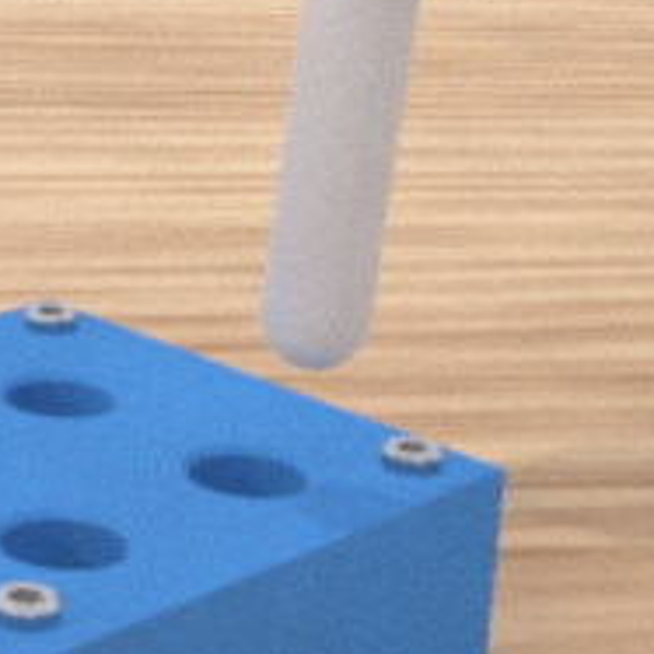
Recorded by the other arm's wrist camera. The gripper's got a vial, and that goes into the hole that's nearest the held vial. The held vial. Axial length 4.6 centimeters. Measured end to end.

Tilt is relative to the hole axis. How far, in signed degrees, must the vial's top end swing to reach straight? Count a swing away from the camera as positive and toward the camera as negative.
+4.0°
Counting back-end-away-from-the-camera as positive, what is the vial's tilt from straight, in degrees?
-4.0 degrees
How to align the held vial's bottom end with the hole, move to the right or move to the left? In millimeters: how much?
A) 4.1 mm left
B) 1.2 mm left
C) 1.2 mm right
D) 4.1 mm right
A
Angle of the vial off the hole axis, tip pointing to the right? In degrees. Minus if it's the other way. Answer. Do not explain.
-3.2
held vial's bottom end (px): [308, 363]
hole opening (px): [248, 470]
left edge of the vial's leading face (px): [283, 360]
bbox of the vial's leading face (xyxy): [283, 353, 333, 374]
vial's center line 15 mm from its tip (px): [334, 185]
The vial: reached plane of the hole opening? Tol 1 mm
no
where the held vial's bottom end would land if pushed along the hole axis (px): [298, 484]
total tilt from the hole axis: 5.1 degrees
